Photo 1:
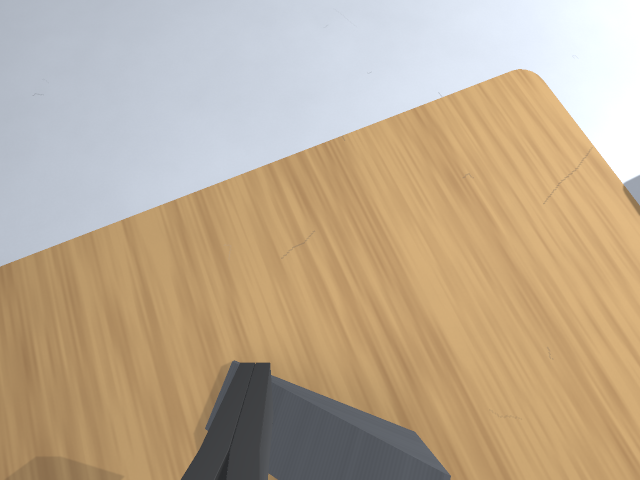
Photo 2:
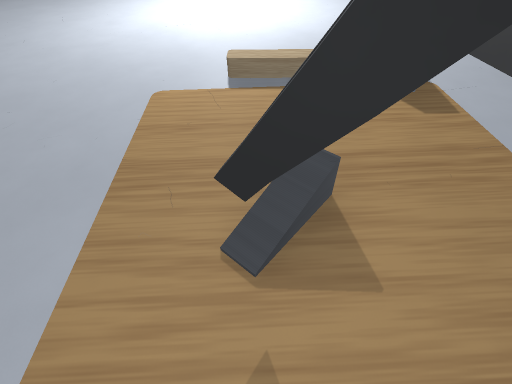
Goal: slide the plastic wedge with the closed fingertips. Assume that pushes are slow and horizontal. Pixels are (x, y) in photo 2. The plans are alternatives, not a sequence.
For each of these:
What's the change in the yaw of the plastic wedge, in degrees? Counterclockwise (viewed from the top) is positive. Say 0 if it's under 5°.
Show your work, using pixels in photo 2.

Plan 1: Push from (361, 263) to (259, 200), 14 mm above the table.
Center of mass: (292, 197)
Looking along the push, its line passes 17 mm left of the center of mass.
Pushing on the left turns it clockwise.
Answer: -42

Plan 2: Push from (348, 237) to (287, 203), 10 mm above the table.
Center of mass: (292, 197)
Looking along the push, its line passes 5 mm left of the center of mass.
Pushing on the left turns it clockwise.
Answer: -24
